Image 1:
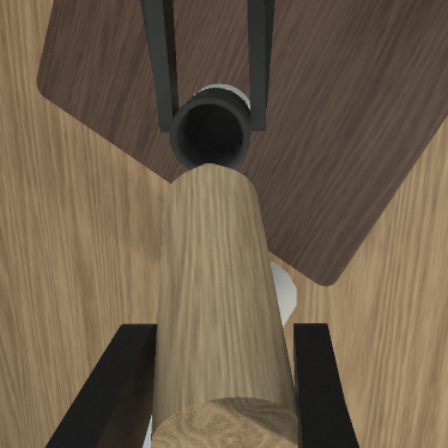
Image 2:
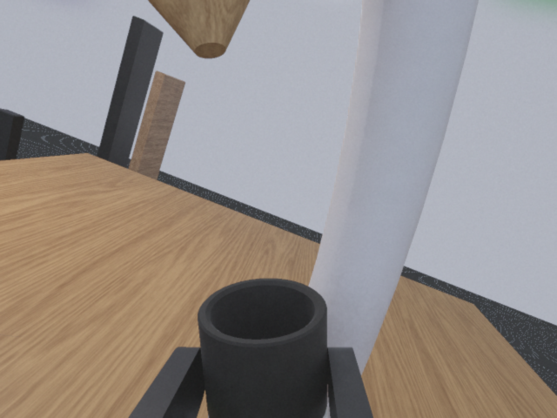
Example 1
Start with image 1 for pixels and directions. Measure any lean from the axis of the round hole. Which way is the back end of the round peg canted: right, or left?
It's canted right.
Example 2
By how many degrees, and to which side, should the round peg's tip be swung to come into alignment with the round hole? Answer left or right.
9 degrees, right
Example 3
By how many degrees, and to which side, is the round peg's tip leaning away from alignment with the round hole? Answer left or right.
9 degrees, left
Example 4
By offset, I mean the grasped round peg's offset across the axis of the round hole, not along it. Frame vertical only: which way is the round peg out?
Toward the top
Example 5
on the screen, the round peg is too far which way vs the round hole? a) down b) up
b
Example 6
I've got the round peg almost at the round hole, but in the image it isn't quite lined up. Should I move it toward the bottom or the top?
bottom
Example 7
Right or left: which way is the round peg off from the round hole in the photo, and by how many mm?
Right, 6 mm
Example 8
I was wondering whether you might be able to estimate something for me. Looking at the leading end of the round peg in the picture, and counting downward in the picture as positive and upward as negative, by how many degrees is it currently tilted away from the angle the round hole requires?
-18°
